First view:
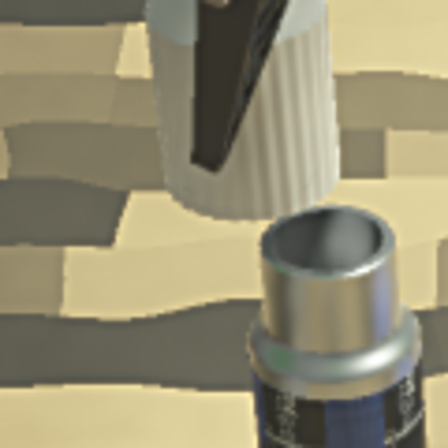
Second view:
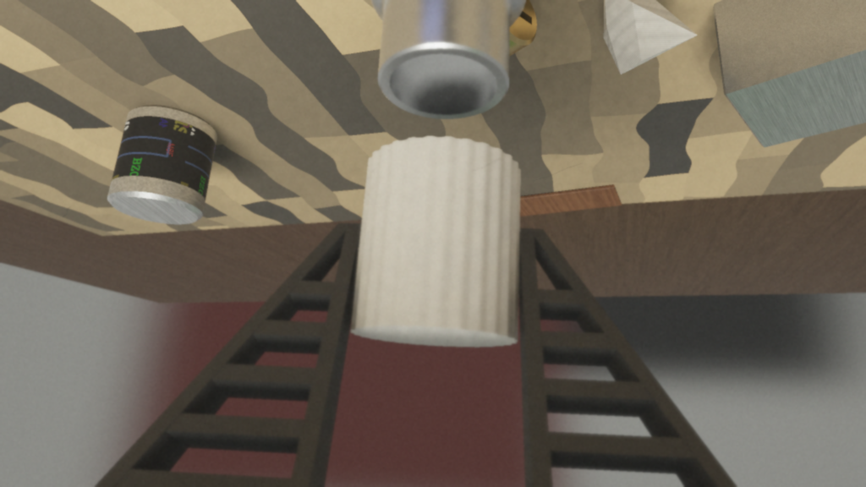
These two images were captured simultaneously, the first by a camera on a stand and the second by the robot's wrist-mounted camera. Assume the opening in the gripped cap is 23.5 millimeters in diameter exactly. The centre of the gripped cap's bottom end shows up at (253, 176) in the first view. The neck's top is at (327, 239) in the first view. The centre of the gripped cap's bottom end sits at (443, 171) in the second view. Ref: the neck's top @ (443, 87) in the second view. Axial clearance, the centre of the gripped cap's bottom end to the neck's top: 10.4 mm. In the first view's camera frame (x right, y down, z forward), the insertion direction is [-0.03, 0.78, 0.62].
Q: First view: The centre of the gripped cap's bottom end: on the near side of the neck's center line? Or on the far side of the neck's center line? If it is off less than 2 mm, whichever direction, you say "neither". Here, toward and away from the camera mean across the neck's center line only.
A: Far side
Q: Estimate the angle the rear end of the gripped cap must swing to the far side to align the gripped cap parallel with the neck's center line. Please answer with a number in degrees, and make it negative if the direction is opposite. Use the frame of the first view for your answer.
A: -1
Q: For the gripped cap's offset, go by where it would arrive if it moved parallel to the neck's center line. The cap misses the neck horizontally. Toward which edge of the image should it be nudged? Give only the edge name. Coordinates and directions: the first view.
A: right
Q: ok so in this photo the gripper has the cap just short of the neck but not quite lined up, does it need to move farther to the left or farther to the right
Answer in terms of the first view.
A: farther to the right
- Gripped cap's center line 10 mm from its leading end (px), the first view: (247, 122)
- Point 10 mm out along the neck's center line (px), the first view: (323, 187)
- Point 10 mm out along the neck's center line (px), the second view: (440, 139)
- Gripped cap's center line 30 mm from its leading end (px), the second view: (434, 333)
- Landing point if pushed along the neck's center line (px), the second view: (446, 122)
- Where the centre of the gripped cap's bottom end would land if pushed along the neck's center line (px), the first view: (258, 230)
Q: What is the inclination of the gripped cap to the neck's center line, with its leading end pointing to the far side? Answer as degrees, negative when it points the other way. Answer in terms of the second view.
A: -1
